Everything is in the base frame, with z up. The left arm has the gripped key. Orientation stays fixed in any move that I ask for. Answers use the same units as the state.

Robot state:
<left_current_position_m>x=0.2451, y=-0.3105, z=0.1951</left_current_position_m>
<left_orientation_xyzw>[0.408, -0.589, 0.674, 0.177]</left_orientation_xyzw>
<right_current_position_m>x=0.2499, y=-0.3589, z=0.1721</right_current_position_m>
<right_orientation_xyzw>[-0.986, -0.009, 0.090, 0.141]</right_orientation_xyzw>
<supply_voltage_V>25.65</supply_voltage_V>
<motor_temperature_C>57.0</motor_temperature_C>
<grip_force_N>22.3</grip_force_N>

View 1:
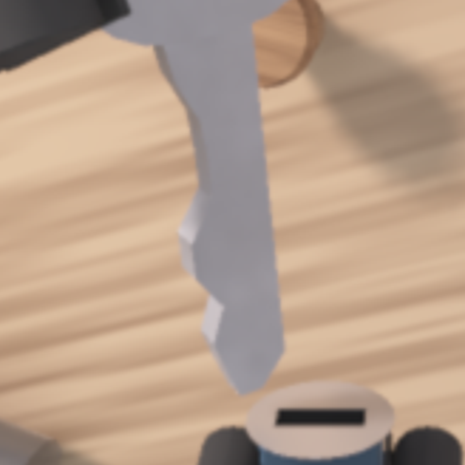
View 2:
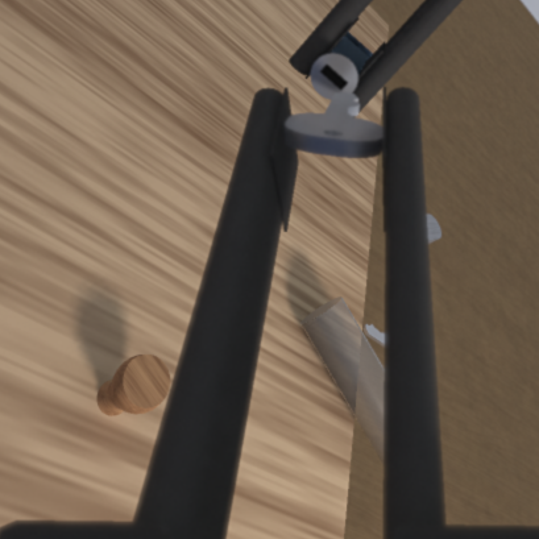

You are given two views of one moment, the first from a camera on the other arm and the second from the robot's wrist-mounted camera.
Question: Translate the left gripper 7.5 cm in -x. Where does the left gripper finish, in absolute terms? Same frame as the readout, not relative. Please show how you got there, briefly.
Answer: Now at x=0.2451, y=-0.3105, z=0.1951
Move by x=-0.0750, y=0.0000, z=0.0000
x: 0.2451 - 0.0750 = 0.1701
y: -0.3105 + 0.0000 = -0.3105
z: 0.1951 + 0.0000 = 0.1951
So: x=0.1701, y=-0.3105, z=0.1951
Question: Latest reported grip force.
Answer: 22.3 N
